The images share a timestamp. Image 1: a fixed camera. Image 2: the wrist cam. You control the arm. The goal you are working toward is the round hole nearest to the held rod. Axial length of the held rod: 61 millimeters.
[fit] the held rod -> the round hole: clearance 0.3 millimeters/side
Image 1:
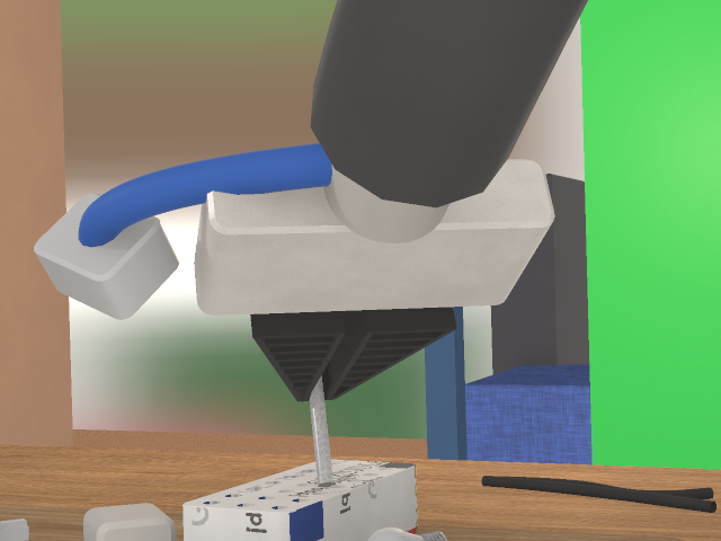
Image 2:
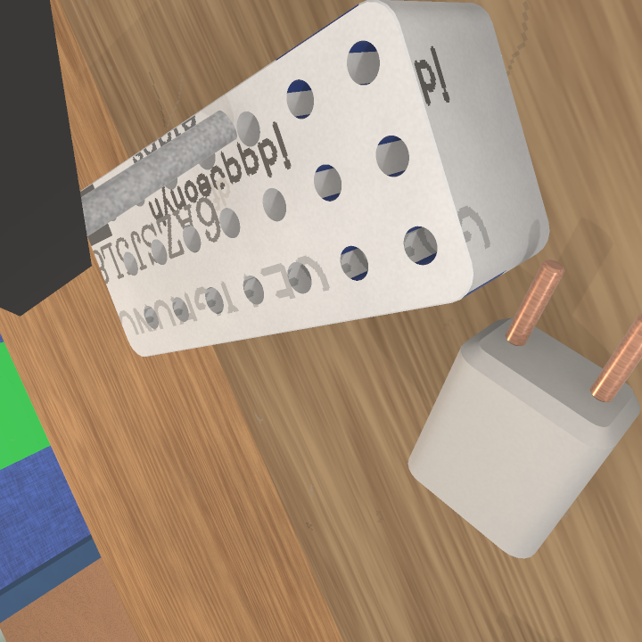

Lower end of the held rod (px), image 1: (325, 484)
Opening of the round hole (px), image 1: (319, 493)
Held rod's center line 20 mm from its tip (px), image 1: (321, 439)
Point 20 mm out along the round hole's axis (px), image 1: (318, 445)
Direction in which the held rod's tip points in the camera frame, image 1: [0.11, 0.89, -0.44]
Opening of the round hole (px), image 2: (248, 129)
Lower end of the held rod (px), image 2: (226, 125)
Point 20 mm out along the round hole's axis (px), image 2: (169, 142)
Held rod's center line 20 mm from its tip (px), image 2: (146, 176)
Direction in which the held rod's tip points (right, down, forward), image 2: [0.74, -0.60, 0.30]
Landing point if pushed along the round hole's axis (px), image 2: (239, 123)
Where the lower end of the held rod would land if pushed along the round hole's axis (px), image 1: (326, 492)

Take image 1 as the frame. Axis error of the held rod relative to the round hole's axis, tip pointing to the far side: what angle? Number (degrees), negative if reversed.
-27

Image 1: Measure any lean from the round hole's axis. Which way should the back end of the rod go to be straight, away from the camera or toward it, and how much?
Toward the camera, 27 degrees.

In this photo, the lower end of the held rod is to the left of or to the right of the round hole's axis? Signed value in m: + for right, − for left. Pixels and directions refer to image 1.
+0.0027

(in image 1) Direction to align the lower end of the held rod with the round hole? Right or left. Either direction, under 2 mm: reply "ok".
Left

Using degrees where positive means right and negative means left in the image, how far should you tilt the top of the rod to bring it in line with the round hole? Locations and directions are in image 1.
4°

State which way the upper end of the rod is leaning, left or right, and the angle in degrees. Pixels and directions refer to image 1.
Left, 4 degrees

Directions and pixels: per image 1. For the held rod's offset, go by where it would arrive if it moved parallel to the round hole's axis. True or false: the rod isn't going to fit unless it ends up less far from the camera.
True
